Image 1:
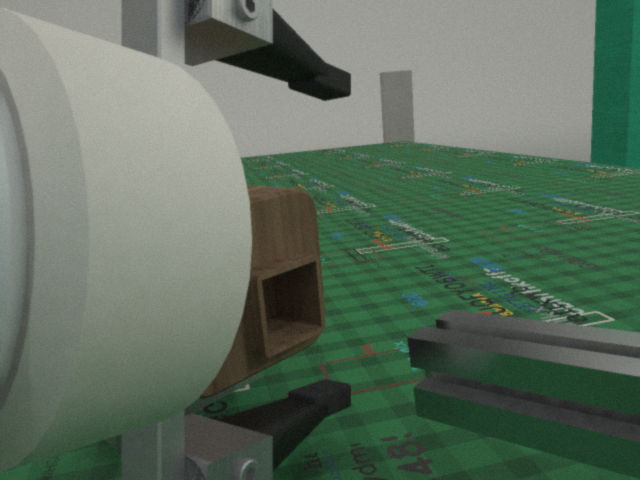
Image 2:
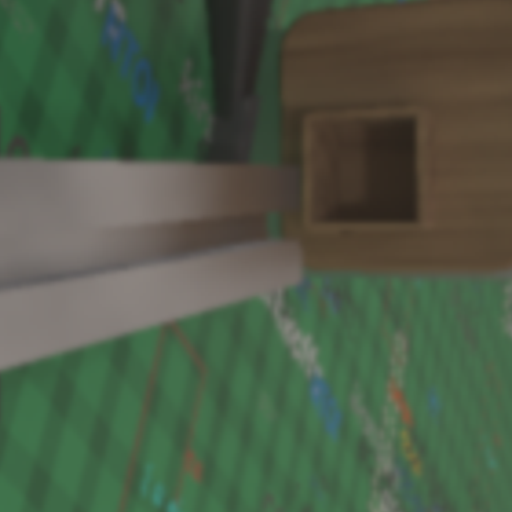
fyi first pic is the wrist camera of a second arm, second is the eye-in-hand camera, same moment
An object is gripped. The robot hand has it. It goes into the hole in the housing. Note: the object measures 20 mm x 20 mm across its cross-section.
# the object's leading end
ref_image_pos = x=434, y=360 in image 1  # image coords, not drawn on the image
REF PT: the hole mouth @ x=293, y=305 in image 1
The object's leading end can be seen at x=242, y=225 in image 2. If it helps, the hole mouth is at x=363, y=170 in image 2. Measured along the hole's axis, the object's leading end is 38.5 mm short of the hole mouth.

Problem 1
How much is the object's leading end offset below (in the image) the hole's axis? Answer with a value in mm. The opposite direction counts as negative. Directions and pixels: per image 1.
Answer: 3.8
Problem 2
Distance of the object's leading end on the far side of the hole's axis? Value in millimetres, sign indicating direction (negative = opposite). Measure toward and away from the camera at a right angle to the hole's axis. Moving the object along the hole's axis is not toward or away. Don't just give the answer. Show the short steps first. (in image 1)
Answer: Image 1: tip at x=434, y=360, hole at x=293, y=305
Image 2: tip at x=242, y=225, hole at x=363, y=170
Let g be the gap along the axis, d the offset away from image 1's camera, and s the offset downward in image 1
s ≈ 3.8 mm
In image 1 it looks 37.3 mm out along the axis: 0.71 g + 0.7 d - 0.01 s = 37.3
In image 2 it looks 11.8 mm across the axis (down is positive): 0.93 d - 0.37 s = 11.8
Solving: g = 38.6 mm, d = 14.2 mm
=> 14.2
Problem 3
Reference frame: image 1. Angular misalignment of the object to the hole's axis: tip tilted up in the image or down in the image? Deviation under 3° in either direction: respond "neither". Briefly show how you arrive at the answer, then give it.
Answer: Tip at x=434, y=360
30 mm back along its center line: x=558, y=385
If it were straight, that would be at x=556, y=397
The difference has a component of 12.4 px up in the image
At about 4.81 px/mm, that's 12.4 / 4.81 = 2.6 mm
Its tail end leans asin(2.6 / 30) = 5° that way, so its tip points down in the image
=> down
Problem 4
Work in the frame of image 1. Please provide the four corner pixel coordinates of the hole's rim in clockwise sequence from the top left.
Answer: x=261, y=280, x=316, y=260, x=321, y=326, x=269, y=352
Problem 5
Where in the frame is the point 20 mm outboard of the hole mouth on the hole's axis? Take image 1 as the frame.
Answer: x=347, y=319
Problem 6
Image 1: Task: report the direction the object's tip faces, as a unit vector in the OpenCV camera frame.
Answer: [-0.73, -0.02, 0.68]
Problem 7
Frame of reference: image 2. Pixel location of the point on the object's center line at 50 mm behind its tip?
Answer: x=149, y=236
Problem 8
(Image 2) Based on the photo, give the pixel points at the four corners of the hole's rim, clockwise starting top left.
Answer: x=310, y=120, x=417, y=114, x=418, y=222, x=311, y=224
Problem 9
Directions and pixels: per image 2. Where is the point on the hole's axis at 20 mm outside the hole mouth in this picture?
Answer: x=332, y=167
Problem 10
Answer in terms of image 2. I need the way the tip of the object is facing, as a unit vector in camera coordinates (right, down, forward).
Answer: [0.47, -0.05, 0.88]
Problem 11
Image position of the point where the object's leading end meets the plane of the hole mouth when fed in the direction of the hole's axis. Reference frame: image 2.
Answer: x=310, y=225
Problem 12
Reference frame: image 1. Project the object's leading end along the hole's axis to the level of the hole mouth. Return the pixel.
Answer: x=322, y=327
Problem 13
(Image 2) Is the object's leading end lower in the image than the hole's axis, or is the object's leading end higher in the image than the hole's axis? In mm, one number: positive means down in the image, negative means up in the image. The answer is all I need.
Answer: 11.2
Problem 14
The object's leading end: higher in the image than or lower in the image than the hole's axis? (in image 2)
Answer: lower
